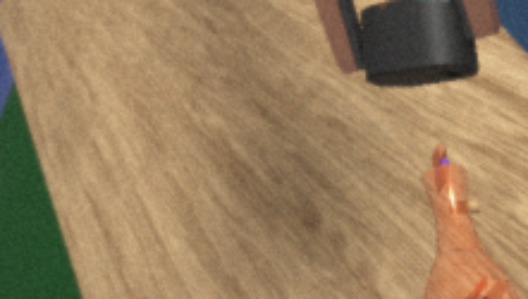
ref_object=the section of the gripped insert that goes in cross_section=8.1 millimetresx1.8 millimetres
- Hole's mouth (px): (451, 73)
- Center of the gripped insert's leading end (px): (438, 150)
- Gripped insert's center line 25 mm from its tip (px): (464, 274)
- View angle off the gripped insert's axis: 68°
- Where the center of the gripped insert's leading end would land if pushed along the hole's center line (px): (430, 79)
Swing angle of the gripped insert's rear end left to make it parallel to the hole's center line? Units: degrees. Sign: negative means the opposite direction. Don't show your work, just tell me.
6
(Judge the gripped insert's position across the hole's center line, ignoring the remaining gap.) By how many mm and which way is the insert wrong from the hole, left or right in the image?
5 mm left
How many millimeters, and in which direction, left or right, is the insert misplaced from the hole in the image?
5 mm, left
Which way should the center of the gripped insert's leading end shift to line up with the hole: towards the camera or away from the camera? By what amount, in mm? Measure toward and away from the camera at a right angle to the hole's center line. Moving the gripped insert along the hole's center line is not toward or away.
Unclear from this view: somewhere between 7 mm towards and 4 mm away. I'd look again from closer, or from another side.
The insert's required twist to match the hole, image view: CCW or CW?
CCW
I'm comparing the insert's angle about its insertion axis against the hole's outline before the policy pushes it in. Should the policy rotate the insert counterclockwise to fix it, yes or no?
Yes.
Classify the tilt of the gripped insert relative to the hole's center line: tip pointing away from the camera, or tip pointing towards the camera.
Away
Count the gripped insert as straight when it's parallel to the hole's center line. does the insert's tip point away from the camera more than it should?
yes
